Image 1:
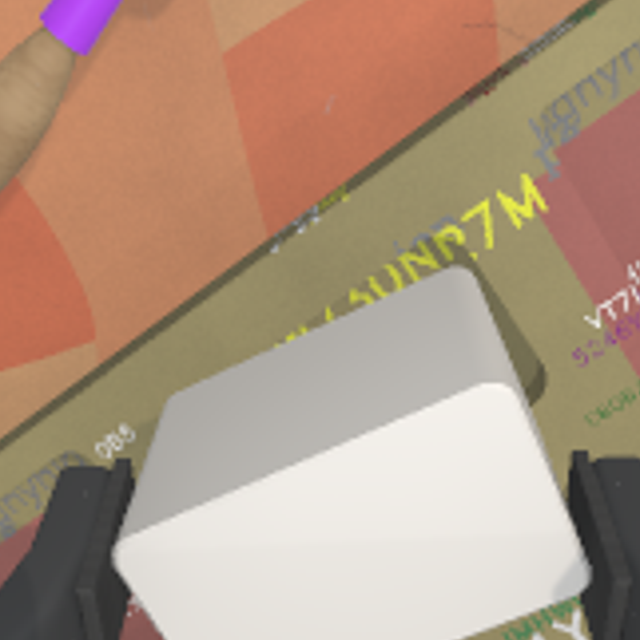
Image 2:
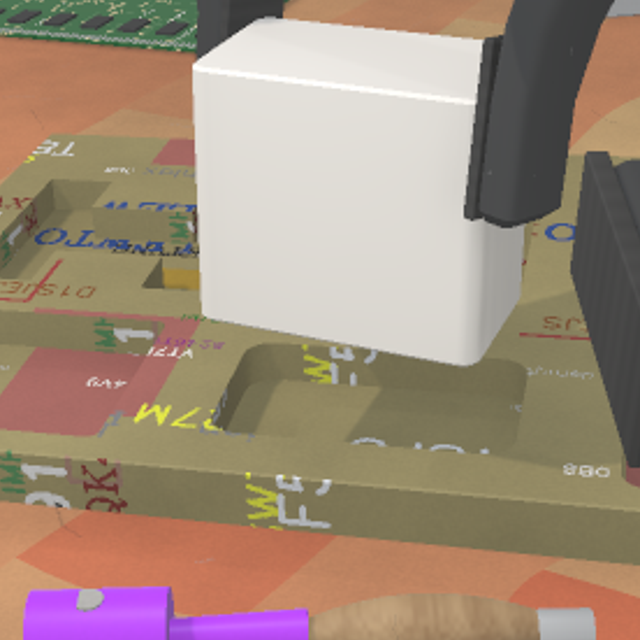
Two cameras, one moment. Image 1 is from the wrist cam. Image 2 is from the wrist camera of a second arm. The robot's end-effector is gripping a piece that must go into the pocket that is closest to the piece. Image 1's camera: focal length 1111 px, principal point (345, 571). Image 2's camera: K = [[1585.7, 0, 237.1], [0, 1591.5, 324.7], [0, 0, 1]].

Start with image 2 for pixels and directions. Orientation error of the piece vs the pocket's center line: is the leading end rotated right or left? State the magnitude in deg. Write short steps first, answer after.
Leading end at (361, 306)
30 mm back along its center line: (363, 138)
If it were straight, that would be at (358, 137)
The difference has a component of 5.2 px right
At about 6.28 px/mm, that's 5.2 / 6.28 = 0.8 mm
Its rear end leans asin(0.8 / 30) = 2° that way, so its leading end points left
So: Left, 2°
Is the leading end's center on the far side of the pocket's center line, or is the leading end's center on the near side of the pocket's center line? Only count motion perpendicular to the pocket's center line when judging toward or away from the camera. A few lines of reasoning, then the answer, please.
Image 2: leading end at (361, 306), pocket at (371, 394)
Image 1: leading end at (350, 417), pocket at (368, 401)
Let g be the gap along the axis, d the offset away from image 2's camera, and s the offset to the right in image 2
s ≈ -1.6 mm
In image 2 it looks 14.8 mm out along the axis: 0.87 g + 0.5 d = 14.8
In image 1 it looks -2.9 mm across the axis (right is positive): 0.63 d - 0.78 s = -2.9
Solving: g = 20.8 mm, d = -6.6 mm
So: Near side
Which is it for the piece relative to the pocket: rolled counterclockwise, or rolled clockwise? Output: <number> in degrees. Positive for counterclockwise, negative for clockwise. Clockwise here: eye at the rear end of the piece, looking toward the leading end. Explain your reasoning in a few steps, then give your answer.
Across its leading end, its midline runs from (234, 283) to (497, 330)
Matched to the pocket, that would run from (226, 294) to (502, 319)
So it's rolled about 10° clockwise
So: -10
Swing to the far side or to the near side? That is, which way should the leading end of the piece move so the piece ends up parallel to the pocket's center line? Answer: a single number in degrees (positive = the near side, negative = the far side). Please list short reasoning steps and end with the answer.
If it were straight, the piece would be seen about 63° from end-on
It's seen about 63° from end-on
Its rear end leans 63 - 63 = 0°
So: 0
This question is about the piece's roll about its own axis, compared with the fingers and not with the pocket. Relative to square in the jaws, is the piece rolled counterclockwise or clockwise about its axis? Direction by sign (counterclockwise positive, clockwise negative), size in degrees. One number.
24
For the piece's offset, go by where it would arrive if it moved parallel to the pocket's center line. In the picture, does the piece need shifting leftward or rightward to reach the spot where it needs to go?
It needs shifting rightward.
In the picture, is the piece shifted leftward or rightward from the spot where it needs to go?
It's shifted leftward.
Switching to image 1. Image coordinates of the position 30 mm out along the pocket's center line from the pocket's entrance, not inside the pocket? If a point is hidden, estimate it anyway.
(378, 479)
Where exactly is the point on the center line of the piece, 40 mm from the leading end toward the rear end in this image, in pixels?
(352, 554)
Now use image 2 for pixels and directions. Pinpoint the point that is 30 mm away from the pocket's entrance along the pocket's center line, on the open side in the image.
(369, 240)
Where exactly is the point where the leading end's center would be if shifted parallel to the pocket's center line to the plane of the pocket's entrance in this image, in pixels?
(363, 413)
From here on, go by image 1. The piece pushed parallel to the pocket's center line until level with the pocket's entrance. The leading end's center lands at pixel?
(347, 368)
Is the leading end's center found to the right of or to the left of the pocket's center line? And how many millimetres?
Left, 3.0 mm
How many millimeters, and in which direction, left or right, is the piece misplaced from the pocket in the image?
3.0 mm, left
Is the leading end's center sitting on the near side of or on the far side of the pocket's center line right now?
Near side
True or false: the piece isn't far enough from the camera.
True
